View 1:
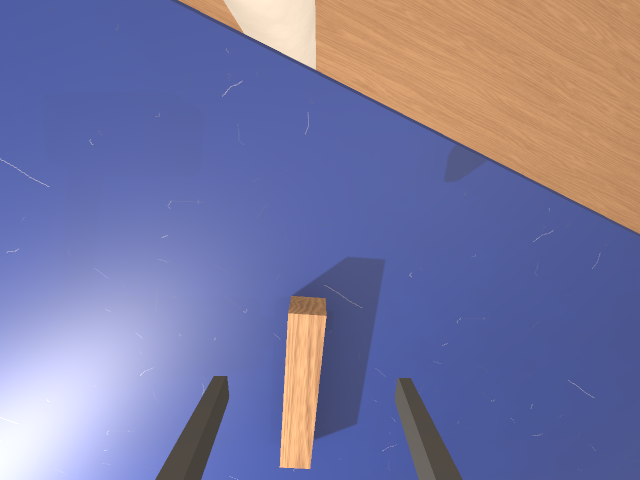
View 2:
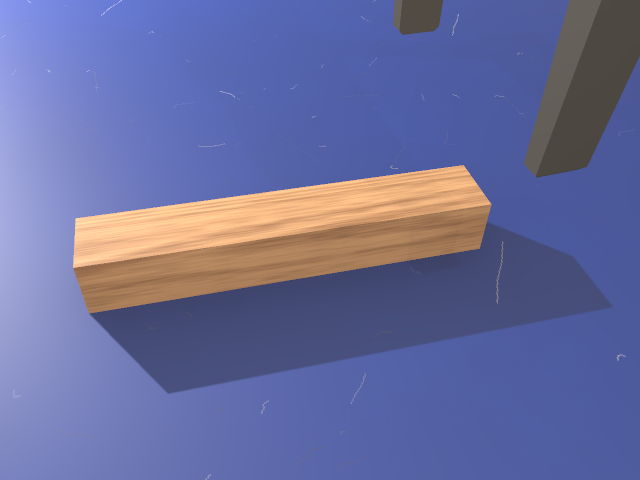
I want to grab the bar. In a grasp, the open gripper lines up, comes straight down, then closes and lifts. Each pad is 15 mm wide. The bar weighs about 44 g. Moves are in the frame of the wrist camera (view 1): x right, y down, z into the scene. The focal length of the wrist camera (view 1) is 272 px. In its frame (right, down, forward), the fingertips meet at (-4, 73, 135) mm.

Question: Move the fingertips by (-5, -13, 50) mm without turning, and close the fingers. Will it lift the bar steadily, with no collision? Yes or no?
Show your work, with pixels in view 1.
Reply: Open fingertips: (245, 327) and (367, 329)
Their height above the table: 13 mm
Way in: clear.
The fingers overlap it by 9 mm from their tips.
Width at the pads: 24 mm
Once gripped, the pads press on it head-on.
Weight: about 44 g
Center of mass: (301, 387), 54 mm horizontally from the middle of where it's gripped
The pads can hold that.
Answer: Yes

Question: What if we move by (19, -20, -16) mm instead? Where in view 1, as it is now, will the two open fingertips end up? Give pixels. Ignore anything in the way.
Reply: (259, 360) and (449, 362)

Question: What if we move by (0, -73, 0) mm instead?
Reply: (228, 237) and (396, 240)
